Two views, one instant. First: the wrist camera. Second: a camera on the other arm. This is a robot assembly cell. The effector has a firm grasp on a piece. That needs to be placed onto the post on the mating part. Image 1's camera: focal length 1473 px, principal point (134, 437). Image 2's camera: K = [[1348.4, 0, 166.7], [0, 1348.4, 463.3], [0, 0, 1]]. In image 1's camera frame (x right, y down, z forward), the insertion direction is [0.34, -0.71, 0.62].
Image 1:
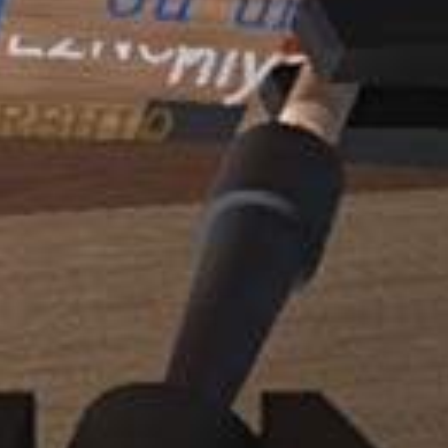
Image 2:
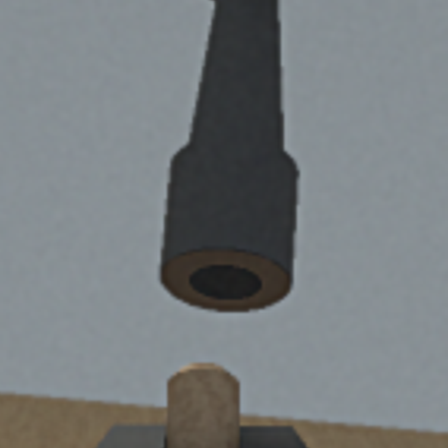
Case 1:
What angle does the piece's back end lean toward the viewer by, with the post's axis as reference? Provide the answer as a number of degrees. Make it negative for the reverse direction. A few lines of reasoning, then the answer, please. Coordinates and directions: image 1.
If it were straight, the piece would be seen about 40° from end-on
It's seen about 37° from end-on
Its back end leans 40 - 37 = 3° toward the viewer, so its leading end points away from the viewer
Answer: 3

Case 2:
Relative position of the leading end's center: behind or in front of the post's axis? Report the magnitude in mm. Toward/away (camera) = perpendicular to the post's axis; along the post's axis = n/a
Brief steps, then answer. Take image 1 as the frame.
Image 1: leading end at (284, 173), post at (305, 134)
Image 2: leading end at (225, 282), post at (203, 372)
Let g be the gap along the axis, d the offset away from image 1's camera, and s the offset to the right in image 1
s ≈ -0.5 mm
In image 1 it looks 6.2 mm out along the axis: 0.63 g + 0.78 d = 6.2
In image 2 it looks 11.8 mm out along the axis: 0.9 g + 0.01 d + 0.44 s = 11.8
Solving: g = 13.4 mm, d = -2.9 mm
Answer: 2.9 mm in front
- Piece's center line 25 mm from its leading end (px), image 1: (242, 281)
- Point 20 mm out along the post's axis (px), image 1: (268, 217)
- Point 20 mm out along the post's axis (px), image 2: (204, 237)
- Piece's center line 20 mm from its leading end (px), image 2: (235, 154)
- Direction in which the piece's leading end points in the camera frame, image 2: [-0.08, 0.93, -0.35]
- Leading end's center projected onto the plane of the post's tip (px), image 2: (225, 374)
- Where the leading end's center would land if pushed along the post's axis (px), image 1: (309, 119)

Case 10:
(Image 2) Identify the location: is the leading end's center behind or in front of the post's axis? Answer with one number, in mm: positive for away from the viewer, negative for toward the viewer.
0.6
